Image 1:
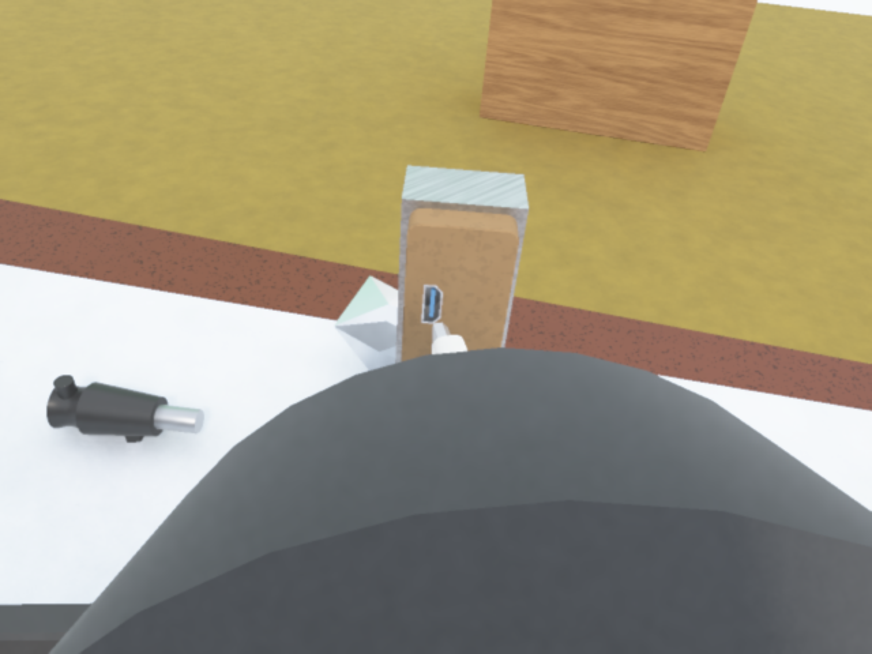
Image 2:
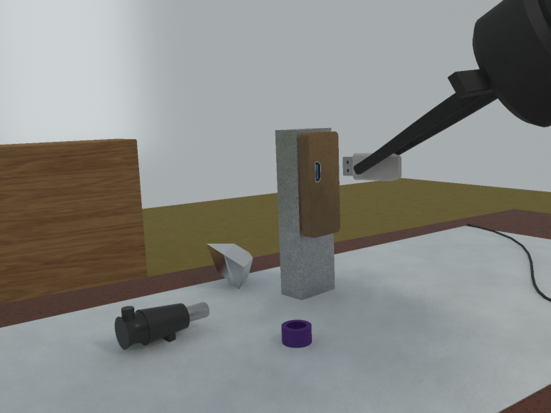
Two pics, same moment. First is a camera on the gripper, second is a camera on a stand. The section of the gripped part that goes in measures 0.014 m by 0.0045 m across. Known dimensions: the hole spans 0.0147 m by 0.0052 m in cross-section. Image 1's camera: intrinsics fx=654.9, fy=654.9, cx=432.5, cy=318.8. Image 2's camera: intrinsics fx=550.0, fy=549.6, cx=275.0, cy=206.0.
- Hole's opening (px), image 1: (432, 304)
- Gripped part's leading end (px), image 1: (439, 339)
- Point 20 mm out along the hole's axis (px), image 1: (429, 343)
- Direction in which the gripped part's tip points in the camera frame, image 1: [-0.22, -0.63, 0.75]
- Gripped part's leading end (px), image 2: (343, 165)
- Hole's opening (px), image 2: (318, 171)
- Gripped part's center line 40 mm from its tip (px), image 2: (395, 167)
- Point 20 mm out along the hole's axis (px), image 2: (337, 172)
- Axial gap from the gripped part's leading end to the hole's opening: 0.0239 m
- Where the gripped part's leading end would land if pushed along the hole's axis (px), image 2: (320, 164)
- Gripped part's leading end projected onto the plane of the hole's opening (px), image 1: (441, 293)
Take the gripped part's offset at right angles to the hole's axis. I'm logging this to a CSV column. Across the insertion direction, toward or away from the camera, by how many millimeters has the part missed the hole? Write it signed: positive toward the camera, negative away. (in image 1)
5.1
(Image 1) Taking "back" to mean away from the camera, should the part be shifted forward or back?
back
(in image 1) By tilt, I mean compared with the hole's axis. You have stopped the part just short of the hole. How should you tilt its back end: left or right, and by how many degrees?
Left, 15°
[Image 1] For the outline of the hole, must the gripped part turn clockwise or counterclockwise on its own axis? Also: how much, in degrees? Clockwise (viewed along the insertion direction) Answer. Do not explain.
Clockwise, 2°
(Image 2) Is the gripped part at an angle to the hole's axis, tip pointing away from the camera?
No
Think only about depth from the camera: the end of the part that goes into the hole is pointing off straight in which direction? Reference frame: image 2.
Toward the camera
